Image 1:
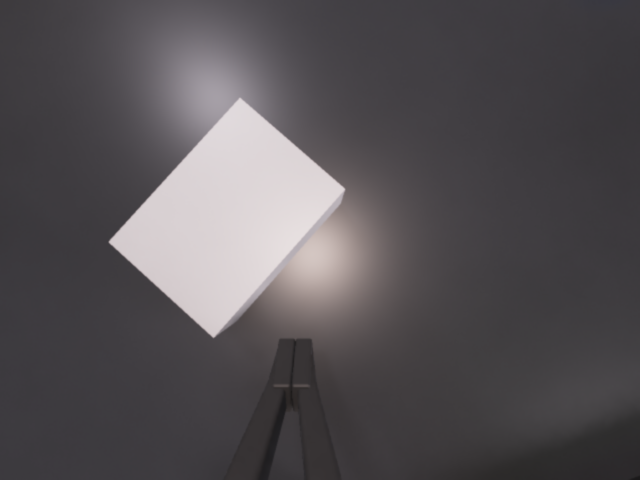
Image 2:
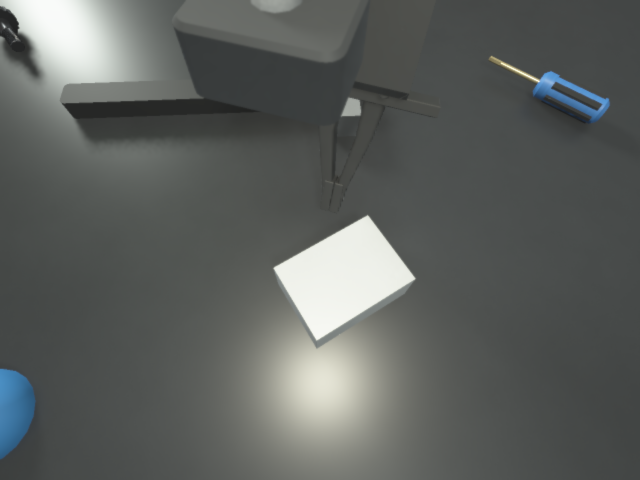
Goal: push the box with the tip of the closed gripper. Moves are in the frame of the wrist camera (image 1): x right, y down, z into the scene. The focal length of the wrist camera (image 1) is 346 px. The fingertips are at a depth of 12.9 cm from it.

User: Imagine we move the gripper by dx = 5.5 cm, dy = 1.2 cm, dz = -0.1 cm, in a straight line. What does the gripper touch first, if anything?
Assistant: Nothing
